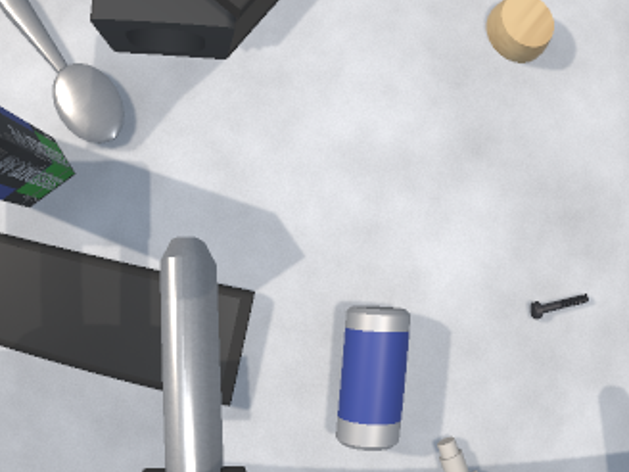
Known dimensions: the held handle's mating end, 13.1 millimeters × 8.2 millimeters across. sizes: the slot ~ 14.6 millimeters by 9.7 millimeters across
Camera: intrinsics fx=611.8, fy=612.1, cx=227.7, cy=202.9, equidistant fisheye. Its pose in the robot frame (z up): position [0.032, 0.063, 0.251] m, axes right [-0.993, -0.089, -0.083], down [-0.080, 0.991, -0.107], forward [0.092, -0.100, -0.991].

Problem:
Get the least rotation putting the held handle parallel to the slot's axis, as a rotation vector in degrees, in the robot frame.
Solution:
[-19, -1, -8]
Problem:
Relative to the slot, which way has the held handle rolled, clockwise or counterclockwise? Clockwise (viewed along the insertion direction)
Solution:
Counterclockwise
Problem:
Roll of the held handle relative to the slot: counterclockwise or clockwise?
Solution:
Counterclockwise
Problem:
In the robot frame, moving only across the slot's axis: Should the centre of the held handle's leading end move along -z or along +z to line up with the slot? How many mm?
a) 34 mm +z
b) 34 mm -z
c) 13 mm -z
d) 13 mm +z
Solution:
a
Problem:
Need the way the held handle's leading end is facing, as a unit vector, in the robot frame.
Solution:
[0.14, -0.97, -0.18]
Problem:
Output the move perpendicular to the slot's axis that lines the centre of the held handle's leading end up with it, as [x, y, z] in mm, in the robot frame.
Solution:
[-0.6, 5.6, 34.0]
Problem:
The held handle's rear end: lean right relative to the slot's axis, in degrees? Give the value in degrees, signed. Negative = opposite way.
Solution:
5
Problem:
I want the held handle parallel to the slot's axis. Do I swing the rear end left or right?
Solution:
Left
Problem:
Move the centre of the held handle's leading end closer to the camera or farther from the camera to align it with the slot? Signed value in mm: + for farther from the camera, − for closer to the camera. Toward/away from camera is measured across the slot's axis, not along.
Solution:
-34
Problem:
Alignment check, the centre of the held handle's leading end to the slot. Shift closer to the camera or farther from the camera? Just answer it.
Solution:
Closer
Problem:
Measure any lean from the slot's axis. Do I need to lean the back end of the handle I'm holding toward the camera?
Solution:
No.
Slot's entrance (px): (166, 41)
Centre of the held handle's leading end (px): (188, 241)
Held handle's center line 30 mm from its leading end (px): (193, 409)
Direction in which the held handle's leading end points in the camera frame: [-0.04, -0.96, 0.28]
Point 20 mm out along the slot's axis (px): (153, 201)
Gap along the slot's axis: 29 mm
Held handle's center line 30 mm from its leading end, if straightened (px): (178, 397)
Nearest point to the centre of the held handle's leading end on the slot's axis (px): (148, 273)
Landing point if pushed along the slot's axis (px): (200, 80)
